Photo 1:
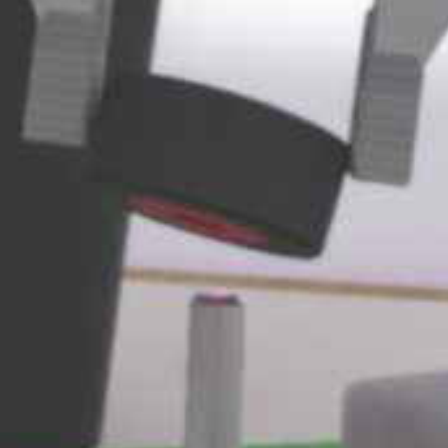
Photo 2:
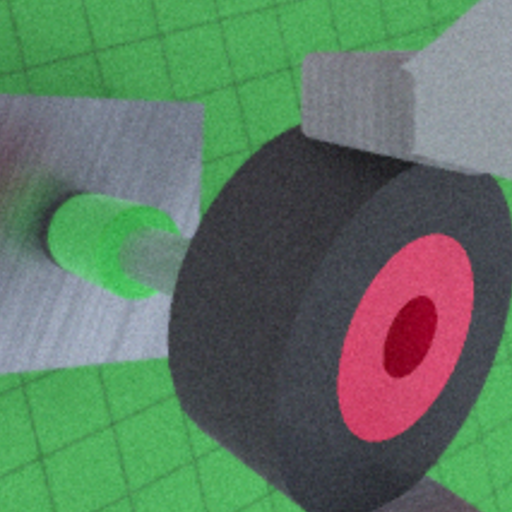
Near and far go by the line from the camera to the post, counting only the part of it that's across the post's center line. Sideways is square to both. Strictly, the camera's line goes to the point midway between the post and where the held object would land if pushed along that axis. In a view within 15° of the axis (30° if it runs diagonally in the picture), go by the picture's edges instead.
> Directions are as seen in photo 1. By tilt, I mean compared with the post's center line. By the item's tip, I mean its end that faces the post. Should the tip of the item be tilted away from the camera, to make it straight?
Yes
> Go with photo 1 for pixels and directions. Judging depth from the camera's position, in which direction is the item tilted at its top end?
Away from the camera's position
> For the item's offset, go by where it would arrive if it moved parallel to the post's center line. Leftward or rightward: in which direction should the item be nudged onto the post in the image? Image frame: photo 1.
Rightward
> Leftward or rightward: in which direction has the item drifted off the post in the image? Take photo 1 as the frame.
Leftward
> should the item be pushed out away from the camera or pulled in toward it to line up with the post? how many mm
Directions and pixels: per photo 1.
pulled in toward the camera, 1.0 mm
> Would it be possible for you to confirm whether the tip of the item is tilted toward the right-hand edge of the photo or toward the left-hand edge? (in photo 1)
It is tilted toward the left-hand edge.
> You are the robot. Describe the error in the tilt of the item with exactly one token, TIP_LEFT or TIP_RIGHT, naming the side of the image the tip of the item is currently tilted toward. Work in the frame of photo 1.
TIP_LEFT
